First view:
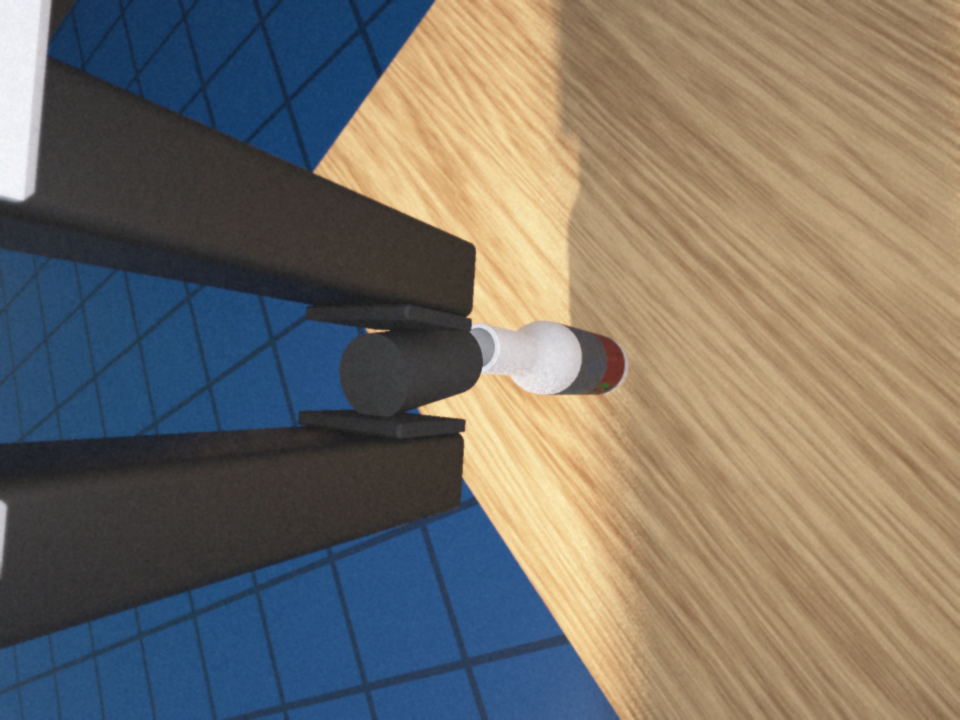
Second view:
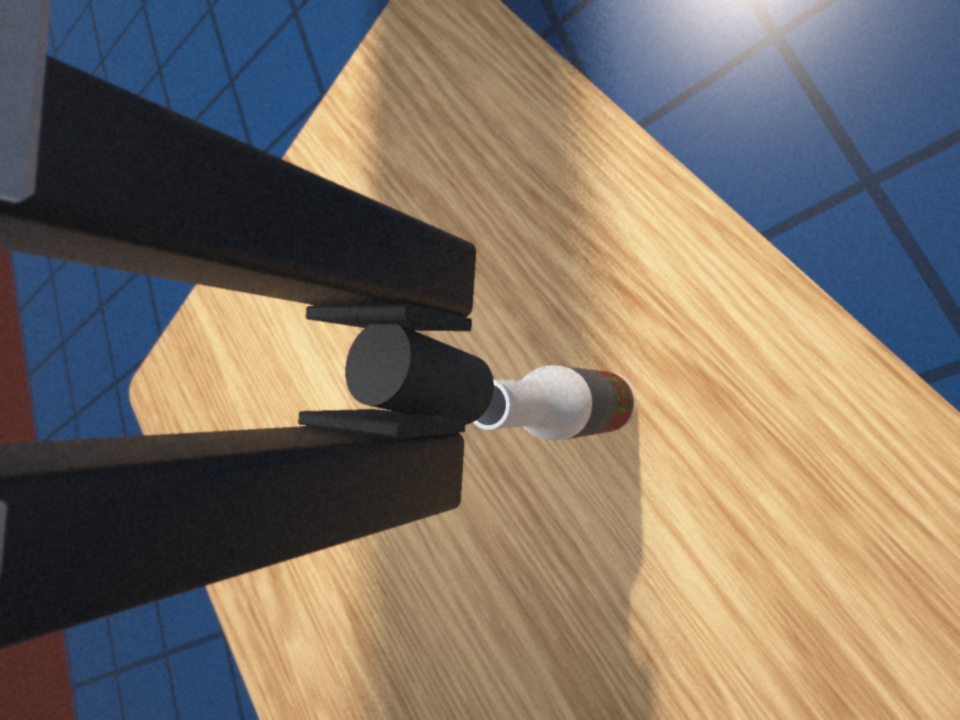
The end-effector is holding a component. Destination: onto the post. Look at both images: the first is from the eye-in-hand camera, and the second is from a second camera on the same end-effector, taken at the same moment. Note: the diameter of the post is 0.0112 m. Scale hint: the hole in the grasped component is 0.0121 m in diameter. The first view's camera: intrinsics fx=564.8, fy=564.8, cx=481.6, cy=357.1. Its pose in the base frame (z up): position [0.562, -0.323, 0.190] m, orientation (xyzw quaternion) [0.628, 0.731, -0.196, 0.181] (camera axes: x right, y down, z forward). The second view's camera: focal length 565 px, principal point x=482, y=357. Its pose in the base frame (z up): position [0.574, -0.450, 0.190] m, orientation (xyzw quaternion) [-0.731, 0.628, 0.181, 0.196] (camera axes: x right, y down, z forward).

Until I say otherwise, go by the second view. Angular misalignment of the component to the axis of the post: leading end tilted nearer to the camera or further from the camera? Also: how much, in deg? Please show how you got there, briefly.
If it were straight, the component would be seen about 33° from end-on
It's seen about 36° from end-on
Its tail end leans 36 - 33 = 3° further from the camera, so its leading end points nearer to the camera
Answer: 3 degrees nearer

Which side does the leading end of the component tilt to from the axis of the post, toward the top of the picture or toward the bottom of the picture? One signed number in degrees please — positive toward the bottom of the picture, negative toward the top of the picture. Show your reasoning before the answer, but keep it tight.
Leading end at x=464, y=389
20 mm back along its center line: x=400, y=369
If it were straight, that would be at x=402, y=388
The difference has a component of 19.2 px toward the top of the picture
At about 5.71 px/mm, that's 19.2 / 5.71 = 3.4 mm
Its tail end leans asin(3.4 / 20) = 10° that way, so its leading end points toward the bottom of the picture
Answer: 10

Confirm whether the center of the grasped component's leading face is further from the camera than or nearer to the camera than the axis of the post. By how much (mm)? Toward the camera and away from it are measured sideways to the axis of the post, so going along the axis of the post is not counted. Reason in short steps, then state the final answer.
The second view: leading end at x=464, y=389, post at x=487, y=404
The first view: leading end at x=452, y=359, post at x=477, y=348
Let g be the gap along the axis, d the offset away from the second view's camera, and s the offset downward in the second view
s ≈ -3.1 mm
In the second view it looks 4.7 mm out along the axis: 0.5 g + 0.86 d + 0.02 s = 4.7
In the first view it looks 4.8 mm out along the axis: 0.52 g - 0.84 d + 0.14 s = 4.8
Solving: g = 9.8 mm, d = -0.2 mm
Answer: 0.2 mm nearer
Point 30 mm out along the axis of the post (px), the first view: x=389, y=335
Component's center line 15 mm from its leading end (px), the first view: x=410, y=368
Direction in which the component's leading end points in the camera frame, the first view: [0.47, -0.11, 0.88]
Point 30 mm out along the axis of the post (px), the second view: x=400, y=406
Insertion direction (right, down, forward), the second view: [0.51, 0.06, 0.86]
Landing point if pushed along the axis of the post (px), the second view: x=488, y=390
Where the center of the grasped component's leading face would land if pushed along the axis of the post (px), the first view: x=476, y=361

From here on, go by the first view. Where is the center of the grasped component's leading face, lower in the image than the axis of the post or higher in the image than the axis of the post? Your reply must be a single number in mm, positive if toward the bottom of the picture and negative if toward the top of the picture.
3.1

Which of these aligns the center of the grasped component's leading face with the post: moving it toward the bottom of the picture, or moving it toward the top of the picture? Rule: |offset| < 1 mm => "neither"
Up
